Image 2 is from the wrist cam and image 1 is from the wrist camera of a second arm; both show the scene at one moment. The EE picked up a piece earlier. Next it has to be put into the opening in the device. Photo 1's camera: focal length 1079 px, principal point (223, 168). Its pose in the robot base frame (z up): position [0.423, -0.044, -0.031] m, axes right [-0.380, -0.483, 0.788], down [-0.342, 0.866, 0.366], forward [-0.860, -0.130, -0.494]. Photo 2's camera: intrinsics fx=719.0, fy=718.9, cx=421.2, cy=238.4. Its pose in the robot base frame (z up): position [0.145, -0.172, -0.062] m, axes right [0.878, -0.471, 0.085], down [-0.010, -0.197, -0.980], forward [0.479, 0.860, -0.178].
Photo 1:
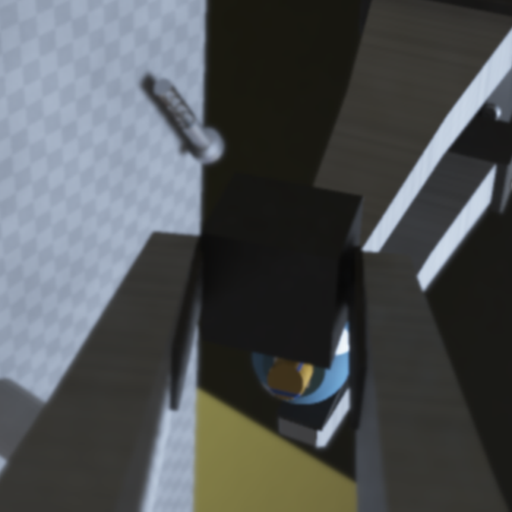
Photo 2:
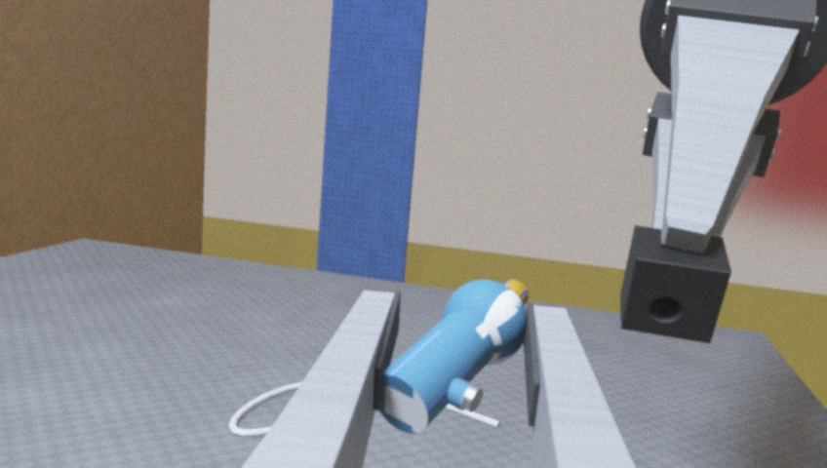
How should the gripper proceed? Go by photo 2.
Tilt the piece's tail end 22 deg right, pivoting on its tip. Move the piece 33.5 mm right and 4.1 mm to the far side. Then push it straight in.
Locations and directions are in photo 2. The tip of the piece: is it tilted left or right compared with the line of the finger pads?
Right
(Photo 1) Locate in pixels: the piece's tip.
(285, 382)
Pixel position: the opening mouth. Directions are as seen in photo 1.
(280, 241)
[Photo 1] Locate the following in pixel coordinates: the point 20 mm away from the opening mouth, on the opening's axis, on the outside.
(313, 172)
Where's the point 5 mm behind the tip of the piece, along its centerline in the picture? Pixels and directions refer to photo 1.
(291, 371)
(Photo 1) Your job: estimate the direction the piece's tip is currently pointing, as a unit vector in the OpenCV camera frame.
[-0.27, 0.19, -0.94]
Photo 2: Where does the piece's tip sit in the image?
(516, 292)
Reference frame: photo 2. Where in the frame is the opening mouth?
(665, 309)
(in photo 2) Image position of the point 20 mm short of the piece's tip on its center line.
(470, 335)
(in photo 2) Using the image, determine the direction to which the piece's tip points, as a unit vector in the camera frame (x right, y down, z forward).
[0.58, -0.41, 0.71]
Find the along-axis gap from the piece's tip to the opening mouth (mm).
3.9
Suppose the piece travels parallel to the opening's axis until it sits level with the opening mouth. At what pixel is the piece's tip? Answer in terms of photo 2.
(518, 283)
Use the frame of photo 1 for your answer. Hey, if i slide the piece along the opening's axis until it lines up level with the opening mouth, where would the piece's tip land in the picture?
(279, 397)
